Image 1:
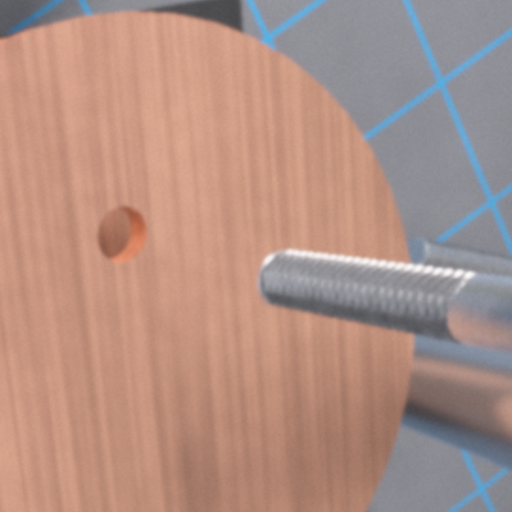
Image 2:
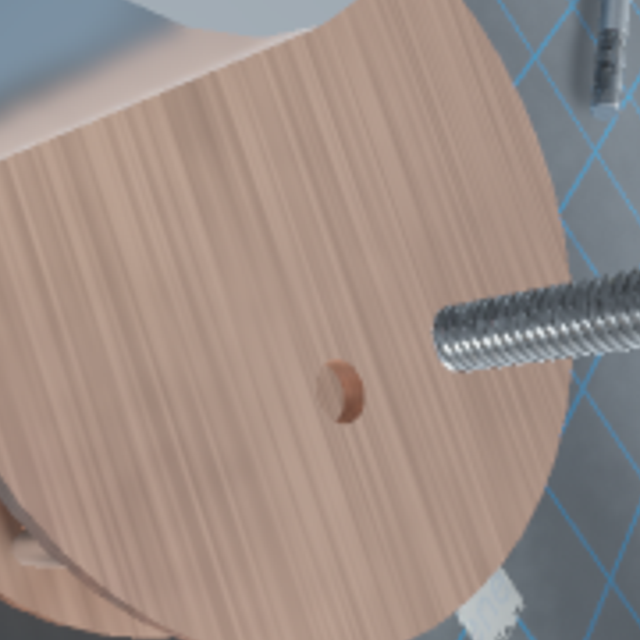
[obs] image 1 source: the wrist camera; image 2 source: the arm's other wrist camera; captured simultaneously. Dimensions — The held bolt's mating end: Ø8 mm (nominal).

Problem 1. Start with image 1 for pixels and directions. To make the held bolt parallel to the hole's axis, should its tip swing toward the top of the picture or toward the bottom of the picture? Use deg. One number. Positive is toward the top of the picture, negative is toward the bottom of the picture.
0
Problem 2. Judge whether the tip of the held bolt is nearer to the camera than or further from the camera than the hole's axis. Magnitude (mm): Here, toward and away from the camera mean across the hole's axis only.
8.1 mm further
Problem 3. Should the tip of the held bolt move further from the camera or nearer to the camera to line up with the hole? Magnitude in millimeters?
8.1 mm nearer
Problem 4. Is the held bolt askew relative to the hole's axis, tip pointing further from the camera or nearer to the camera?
further
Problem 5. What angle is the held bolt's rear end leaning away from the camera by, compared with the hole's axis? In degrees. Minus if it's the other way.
-2
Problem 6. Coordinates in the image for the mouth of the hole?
[122, 234]
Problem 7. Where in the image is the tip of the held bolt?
[280, 278]
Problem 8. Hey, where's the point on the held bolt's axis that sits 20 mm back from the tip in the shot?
[402, 298]
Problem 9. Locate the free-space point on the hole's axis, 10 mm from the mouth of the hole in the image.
[161, 240]
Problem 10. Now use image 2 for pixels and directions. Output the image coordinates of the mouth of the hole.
[340, 391]
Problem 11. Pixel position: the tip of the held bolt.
[452, 339]
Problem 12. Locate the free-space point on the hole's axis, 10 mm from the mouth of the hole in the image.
[396, 383]
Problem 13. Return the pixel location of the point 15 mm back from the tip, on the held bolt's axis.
[575, 318]
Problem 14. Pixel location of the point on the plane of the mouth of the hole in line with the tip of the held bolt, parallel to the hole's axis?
[295, 368]
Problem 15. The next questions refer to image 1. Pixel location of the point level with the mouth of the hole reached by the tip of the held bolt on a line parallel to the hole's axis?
[160, 257]
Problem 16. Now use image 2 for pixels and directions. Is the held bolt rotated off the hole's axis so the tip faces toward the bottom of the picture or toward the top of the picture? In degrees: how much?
1 deg up
